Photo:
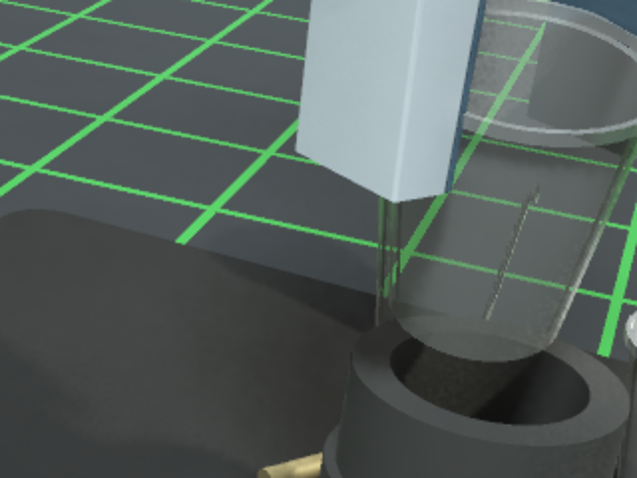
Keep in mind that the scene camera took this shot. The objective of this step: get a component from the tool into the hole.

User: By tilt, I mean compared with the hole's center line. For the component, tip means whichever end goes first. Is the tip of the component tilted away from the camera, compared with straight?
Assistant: Yes
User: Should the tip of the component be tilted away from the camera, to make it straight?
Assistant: No
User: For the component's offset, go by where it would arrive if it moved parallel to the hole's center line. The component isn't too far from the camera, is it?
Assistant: No, it isn't.
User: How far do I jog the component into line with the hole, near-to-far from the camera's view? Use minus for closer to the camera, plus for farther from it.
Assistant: +5 mm
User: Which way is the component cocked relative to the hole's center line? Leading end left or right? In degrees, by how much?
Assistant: left, 1°
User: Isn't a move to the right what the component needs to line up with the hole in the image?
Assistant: Yes
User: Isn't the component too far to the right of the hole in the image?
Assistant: No
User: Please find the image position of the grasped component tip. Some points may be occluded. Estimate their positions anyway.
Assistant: x=473, y=307
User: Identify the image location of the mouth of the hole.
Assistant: x=489, y=375
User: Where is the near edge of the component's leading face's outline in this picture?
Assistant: x=462, y=358
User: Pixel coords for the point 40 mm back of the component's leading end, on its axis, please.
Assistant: x=524, y=80
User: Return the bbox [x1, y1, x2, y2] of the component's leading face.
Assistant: [388, 257, 559, 361]
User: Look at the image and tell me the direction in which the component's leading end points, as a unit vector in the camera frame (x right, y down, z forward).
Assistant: [-0.04, 0.80, 0.60]
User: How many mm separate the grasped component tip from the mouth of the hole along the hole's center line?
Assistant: 13 mm
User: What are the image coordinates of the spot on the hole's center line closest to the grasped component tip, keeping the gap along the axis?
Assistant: x=504, y=300
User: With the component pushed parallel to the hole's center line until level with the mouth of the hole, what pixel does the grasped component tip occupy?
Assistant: x=458, y=383
